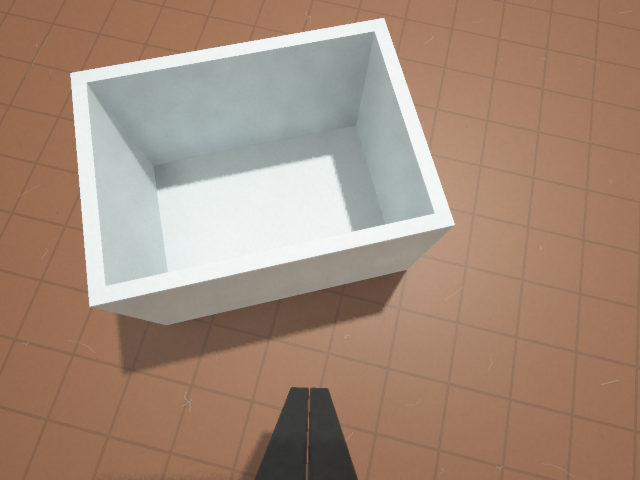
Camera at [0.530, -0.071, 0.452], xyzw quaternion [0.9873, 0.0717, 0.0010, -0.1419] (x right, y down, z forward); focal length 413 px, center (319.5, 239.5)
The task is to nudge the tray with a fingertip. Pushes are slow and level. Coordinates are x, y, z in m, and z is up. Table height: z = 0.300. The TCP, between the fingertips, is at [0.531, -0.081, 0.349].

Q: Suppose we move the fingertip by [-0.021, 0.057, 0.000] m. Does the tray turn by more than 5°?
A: No.

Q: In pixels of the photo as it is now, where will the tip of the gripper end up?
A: [262, 168]

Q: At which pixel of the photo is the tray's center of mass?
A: [266, 192]

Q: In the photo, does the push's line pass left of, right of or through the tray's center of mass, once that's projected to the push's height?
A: Through it

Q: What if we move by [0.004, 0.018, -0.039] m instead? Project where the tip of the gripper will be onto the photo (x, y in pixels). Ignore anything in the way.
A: [328, 334]

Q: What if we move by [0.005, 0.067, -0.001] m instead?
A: [363, 149]

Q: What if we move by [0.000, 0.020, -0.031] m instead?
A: [318, 325]

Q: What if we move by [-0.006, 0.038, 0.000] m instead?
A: [306, 242]

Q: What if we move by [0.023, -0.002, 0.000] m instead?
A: [406, 424]

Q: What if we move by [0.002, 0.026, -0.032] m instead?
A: [328, 308]
